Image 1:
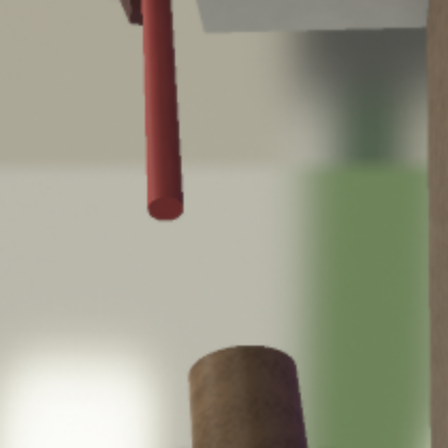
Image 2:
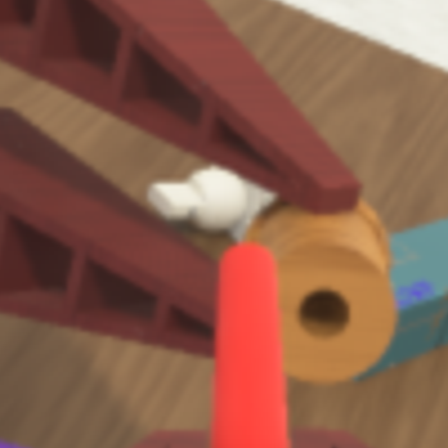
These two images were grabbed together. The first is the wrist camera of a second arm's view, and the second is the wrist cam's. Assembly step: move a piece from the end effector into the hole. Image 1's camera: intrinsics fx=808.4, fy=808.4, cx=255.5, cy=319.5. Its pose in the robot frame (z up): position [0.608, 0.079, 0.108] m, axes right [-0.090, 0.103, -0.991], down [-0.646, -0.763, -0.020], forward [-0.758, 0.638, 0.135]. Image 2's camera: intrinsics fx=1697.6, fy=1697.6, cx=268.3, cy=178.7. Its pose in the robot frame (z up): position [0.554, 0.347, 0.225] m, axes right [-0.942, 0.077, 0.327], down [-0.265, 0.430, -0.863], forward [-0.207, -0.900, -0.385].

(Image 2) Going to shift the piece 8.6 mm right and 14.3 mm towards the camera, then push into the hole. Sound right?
Not yet. That move goes the wrong way. Shift the piece 8.6 mm right and 14.3 mm away from the camera. Then guide it straight in.
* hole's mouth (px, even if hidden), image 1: [242, 374]
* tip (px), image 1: [165, 209]
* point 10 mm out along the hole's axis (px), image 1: [237, 325]
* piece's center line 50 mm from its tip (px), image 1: [158, 28]
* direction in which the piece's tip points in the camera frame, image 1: [0.09, 0.83, -0.55]
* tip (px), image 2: [247, 270]
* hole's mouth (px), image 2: [323, 314]
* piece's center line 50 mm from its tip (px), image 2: [249, 442]
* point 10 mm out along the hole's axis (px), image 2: [327, 339]
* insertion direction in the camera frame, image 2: [-0.01, -0.22, 0.97]
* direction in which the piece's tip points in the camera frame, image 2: [-0.02, -0.23, 0.97]
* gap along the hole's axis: 27.0 mm
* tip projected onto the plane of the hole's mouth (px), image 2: [247, 211]
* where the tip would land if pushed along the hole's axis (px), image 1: [171, 339]
